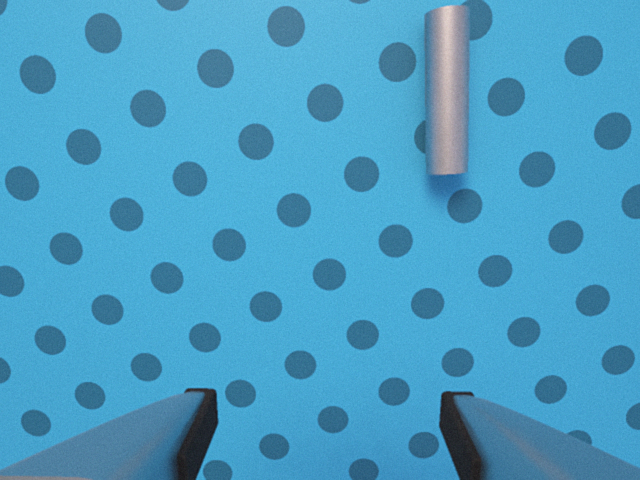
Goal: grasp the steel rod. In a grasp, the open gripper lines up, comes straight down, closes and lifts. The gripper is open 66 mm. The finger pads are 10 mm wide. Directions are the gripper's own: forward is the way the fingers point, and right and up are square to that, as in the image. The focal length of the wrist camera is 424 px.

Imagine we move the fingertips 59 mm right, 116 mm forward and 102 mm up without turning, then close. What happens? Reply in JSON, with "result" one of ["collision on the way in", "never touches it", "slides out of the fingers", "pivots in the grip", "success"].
{"result": "success"}

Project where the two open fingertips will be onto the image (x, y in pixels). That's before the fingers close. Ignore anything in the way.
[380, 94] and [510, 93]

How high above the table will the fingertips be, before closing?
12 mm
